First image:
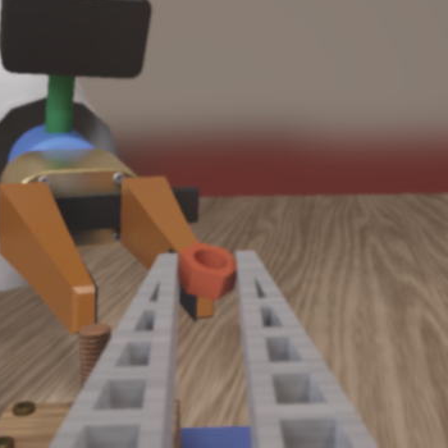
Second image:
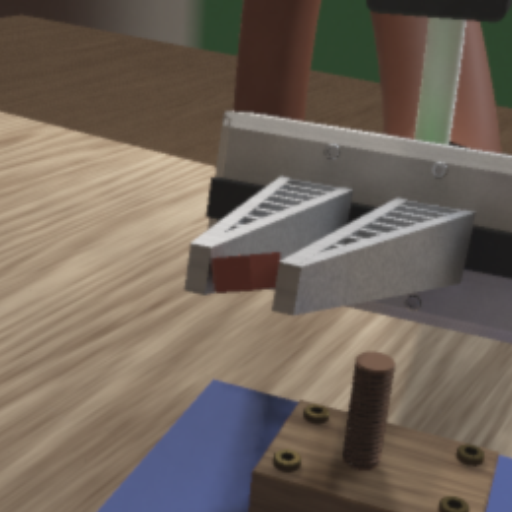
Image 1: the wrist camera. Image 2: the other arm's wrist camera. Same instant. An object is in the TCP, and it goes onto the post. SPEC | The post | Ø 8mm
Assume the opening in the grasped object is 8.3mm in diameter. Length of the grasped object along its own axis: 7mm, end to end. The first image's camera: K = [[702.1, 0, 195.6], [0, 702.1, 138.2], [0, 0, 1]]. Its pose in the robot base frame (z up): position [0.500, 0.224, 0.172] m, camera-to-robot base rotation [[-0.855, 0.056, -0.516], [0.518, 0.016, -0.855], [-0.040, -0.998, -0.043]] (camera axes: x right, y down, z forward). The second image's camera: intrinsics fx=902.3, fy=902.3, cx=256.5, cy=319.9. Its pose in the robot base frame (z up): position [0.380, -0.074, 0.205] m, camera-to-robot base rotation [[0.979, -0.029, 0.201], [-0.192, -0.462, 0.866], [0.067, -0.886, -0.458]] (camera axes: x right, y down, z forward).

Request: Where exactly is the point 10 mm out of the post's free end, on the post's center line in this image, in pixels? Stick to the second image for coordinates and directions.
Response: [382, 314]
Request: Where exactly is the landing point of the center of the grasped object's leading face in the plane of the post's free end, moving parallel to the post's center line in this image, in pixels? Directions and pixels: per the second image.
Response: [245, 333]
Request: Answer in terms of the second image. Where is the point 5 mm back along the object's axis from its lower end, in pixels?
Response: [245, 264]
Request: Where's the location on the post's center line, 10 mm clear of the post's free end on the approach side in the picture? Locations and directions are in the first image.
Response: [93, 286]
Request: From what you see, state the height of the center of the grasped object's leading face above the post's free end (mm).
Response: 10 mm
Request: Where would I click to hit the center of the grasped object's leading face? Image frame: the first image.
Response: [203, 282]
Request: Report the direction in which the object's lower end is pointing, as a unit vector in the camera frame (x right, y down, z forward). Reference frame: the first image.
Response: [-0.24, 0.90, 0.35]
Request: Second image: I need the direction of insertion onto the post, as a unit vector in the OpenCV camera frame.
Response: [-0.07, 0.89, 0.46]
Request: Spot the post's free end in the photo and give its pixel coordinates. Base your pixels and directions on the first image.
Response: [94, 328]
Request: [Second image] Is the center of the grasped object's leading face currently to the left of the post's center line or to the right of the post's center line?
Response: left
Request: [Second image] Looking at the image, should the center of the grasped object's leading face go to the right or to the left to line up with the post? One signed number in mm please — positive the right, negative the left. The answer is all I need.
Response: 26
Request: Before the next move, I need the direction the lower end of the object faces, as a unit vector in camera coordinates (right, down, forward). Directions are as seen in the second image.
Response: [0.09, 0.99, 0.07]
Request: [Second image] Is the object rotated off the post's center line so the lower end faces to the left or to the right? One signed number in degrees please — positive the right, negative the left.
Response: 10.9
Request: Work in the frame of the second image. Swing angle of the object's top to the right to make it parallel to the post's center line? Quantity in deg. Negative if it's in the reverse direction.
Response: 10.9
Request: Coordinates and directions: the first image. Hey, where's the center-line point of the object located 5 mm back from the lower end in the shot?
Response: [208, 265]
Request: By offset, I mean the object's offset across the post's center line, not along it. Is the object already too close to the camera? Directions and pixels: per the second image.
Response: No
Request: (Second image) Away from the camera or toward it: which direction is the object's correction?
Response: Toward the camera.
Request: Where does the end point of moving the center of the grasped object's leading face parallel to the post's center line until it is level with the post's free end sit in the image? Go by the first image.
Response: [205, 322]
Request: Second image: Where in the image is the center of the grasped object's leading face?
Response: [248, 289]
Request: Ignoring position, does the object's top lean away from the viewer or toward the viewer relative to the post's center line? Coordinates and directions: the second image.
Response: away
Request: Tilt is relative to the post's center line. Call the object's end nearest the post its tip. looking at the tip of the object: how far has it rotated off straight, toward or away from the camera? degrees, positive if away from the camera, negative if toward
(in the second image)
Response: -22.3°
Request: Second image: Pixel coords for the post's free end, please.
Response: [375, 360]
